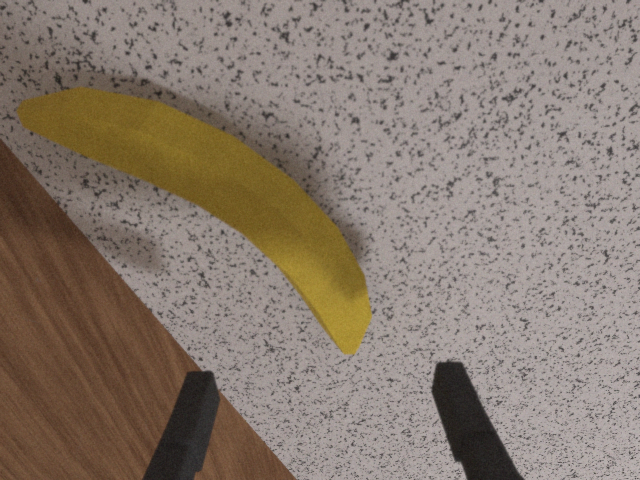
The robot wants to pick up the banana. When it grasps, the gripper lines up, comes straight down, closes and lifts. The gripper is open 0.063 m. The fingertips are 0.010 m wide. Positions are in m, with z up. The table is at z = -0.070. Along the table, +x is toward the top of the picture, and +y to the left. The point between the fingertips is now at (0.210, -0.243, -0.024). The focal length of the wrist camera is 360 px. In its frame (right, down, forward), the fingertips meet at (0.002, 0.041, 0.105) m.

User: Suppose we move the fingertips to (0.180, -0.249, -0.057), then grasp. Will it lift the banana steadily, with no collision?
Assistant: No.

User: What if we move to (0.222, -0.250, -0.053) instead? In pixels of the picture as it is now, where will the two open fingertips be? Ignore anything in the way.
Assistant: (253, 292) and (434, 285)

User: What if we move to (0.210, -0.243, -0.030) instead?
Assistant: (222, 368) and (426, 360)

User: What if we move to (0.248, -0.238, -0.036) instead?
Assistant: (191, 252) and (425, 243)

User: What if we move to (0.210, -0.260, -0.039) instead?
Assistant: (279, 346) and (470, 339)
